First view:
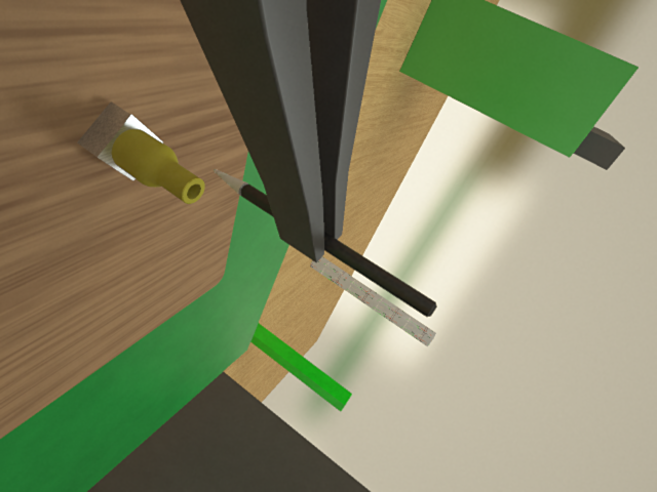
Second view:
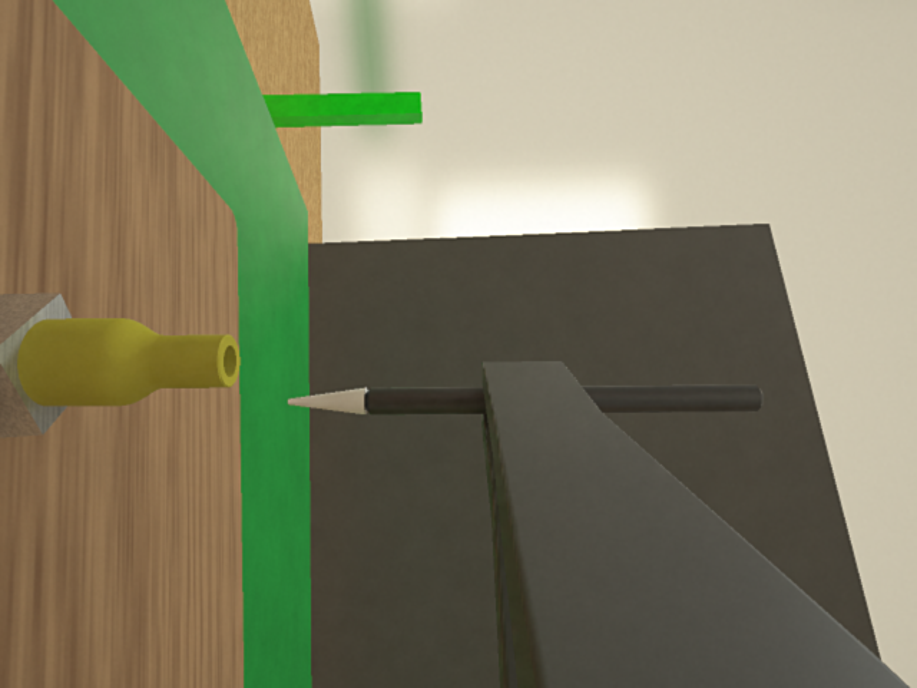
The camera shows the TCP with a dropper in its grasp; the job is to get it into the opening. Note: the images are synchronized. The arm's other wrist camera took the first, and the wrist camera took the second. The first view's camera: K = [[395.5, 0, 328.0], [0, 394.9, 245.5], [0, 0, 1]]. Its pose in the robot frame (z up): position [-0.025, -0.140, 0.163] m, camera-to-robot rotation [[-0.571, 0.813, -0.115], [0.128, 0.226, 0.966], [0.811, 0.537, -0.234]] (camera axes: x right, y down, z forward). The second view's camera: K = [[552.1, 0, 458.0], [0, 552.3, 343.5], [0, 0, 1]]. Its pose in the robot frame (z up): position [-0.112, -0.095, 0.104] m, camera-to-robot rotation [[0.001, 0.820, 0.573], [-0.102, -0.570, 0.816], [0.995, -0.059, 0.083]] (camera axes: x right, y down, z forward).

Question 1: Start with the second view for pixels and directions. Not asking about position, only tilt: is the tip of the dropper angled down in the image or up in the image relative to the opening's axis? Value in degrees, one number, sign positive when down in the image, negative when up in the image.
0
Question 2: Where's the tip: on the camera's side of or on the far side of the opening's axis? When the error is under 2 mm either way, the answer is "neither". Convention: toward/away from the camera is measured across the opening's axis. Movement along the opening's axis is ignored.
camera's side
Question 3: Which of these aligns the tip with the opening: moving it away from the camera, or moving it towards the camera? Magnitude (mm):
27.1 mm away
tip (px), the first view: [214, 170]
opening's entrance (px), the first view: [194, 191]
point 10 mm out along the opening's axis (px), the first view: [209, 202]
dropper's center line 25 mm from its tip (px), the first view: [264, 202]
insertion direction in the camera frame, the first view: [-0.80, -0.51, 0.32]
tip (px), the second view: [288, 401]
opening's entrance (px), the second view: [230, 361]
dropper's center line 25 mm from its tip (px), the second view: [415, 400]
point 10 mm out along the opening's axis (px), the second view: [270, 360]
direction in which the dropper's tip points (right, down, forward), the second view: [-1.00, 0.01, -0.01]
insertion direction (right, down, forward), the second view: [-1.00, 0.01, -0.01]
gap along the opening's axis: 22.6 mm
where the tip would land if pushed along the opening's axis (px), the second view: [173, 402]
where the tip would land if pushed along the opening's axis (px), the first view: [173, 144]
